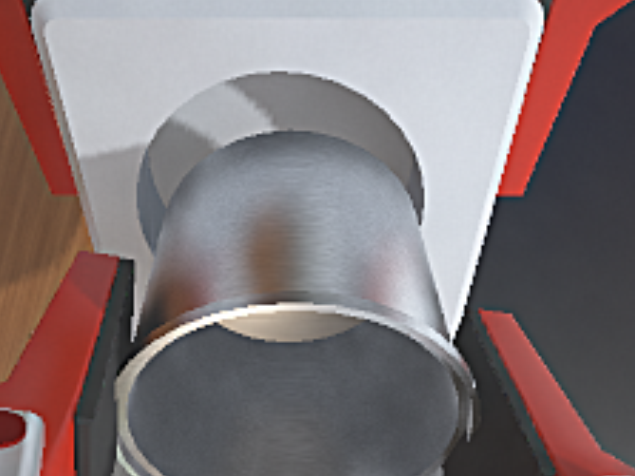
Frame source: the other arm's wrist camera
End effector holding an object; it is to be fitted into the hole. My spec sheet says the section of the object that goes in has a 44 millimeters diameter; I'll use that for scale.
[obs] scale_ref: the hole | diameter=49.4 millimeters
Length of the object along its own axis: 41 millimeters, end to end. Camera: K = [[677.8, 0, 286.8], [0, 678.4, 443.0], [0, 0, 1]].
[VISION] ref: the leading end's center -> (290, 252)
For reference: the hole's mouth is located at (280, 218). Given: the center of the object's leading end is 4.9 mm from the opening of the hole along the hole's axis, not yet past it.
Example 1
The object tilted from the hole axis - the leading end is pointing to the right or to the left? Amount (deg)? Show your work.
Leading end at (290, 252)
30 mm back along its center line: (292, 383)
If it were straight, that would be at (290, 383)
The difference has a component of 1.3 px to the right
At about 6.78 px/mm, that's 1.3 / 6.78 = 0.2 mm
Its back end leans asin(0.2 / 30) = 0° that way
Final answer: 0 degrees

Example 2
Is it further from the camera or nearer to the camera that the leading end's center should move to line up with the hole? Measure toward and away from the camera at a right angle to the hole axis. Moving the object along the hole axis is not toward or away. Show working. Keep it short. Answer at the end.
Leading end at (290, 252), hole at (280, 218)
Gap along the axis ≈ 4.9 mm
Pushed straight in, it lands at (290, 234)
Its miss has a component of 16.4 px further from the camera
Scale that way ≈ 4.83 px/mm
Offset = 16.4 / 4.83 = 3.4 mm
Final answer: Nearer

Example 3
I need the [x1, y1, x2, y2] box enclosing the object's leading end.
[162, 131, 418, 341]

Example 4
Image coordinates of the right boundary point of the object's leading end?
(416, 252)

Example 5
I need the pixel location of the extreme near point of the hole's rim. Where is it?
(279, 71)

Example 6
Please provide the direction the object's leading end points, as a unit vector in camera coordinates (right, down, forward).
[-0.01, -0.81, 0.59]
